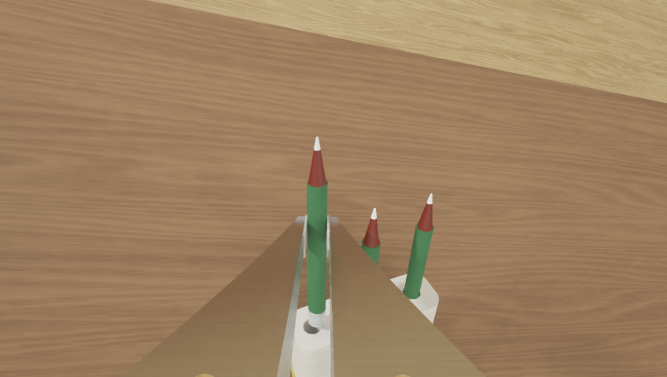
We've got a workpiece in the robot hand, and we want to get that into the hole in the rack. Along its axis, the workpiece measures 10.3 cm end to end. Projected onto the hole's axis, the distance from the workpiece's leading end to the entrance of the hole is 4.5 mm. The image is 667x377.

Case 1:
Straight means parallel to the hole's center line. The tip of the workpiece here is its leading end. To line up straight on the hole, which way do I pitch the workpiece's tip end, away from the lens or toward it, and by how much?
Away from the lens, 5°

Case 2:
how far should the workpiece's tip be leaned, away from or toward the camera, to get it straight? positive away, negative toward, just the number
+5°

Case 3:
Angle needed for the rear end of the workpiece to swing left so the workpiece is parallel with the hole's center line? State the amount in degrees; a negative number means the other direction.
0

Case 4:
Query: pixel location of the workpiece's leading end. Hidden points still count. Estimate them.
(316, 321)

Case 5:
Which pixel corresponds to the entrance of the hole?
(312, 326)

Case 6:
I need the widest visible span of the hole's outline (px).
18

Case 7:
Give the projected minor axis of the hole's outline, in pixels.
15

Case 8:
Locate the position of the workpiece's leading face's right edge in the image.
(323, 321)

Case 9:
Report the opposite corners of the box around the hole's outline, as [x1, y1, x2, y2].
[303, 318, 321, 333]

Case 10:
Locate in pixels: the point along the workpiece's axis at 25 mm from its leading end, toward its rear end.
(317, 285)

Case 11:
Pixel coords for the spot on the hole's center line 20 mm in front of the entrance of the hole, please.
(312, 300)

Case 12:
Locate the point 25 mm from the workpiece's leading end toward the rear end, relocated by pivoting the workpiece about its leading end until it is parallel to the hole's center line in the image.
(317, 289)

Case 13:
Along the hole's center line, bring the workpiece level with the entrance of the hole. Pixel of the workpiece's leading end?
(316, 327)

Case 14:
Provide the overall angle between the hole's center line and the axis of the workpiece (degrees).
5
